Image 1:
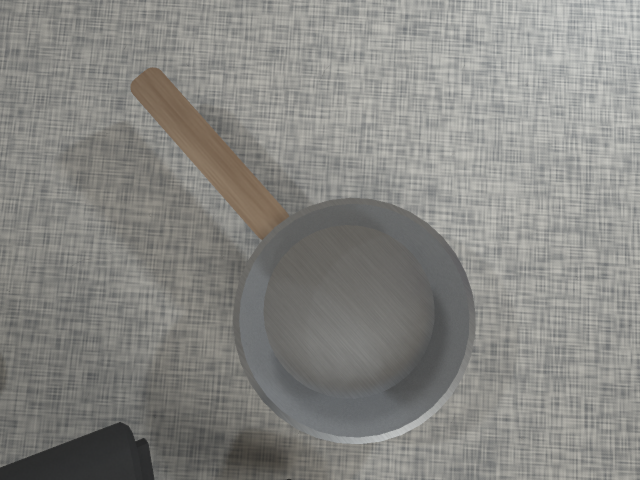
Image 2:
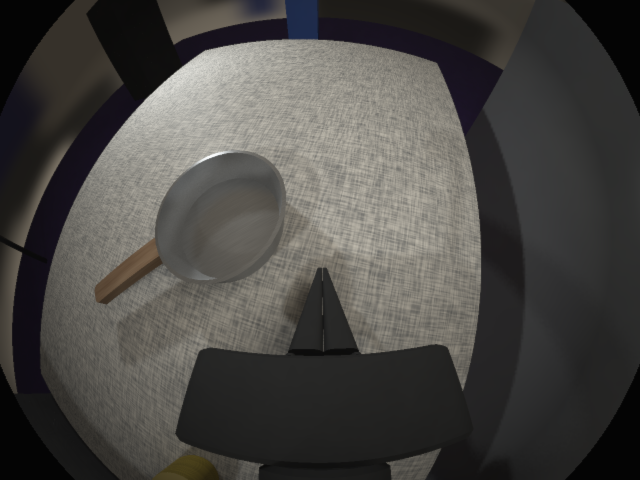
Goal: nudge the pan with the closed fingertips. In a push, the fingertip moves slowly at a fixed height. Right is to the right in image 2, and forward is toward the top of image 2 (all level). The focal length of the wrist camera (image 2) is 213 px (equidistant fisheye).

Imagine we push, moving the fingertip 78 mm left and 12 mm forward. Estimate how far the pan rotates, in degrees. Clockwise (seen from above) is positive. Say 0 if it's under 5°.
11

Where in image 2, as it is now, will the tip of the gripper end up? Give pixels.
(233, 258)

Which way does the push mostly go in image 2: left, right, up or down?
left
